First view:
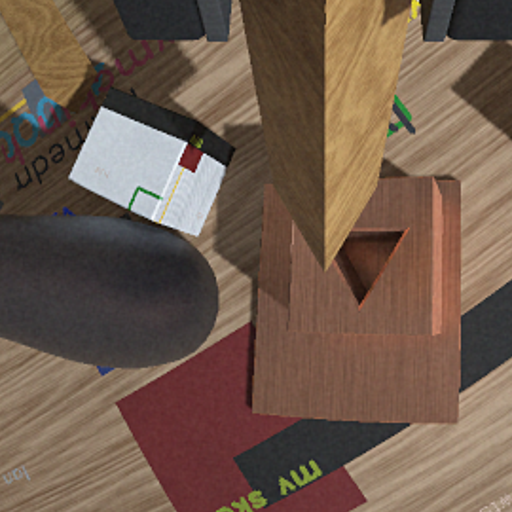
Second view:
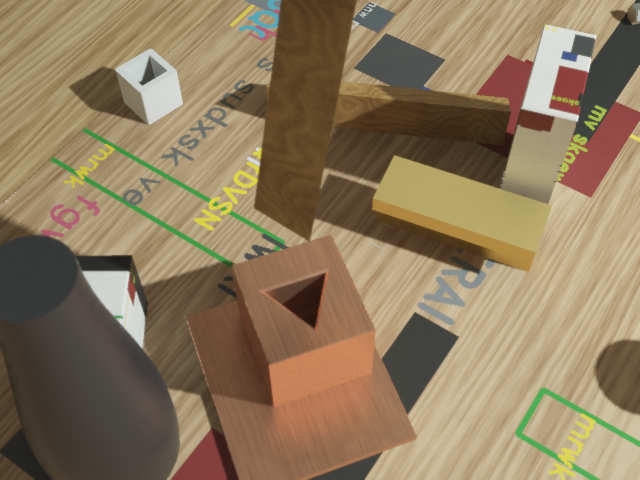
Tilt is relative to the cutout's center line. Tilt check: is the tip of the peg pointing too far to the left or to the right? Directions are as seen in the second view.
left
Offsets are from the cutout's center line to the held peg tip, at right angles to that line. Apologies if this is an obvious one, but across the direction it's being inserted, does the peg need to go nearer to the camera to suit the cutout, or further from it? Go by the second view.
nearer
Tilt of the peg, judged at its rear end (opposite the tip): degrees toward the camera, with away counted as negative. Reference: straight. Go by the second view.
-13°
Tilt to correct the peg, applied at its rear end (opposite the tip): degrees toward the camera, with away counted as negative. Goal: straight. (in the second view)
13°
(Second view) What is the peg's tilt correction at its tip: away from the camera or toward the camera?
The tip needs 13° away from the camera.
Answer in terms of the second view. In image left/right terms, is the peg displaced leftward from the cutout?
Yes
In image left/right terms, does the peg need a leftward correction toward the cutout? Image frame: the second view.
No
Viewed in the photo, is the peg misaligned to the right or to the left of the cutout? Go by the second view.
Left
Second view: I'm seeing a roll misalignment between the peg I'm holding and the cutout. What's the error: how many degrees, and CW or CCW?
3° CCW
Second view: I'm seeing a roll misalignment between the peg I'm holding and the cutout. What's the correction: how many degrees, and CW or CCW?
3° CW
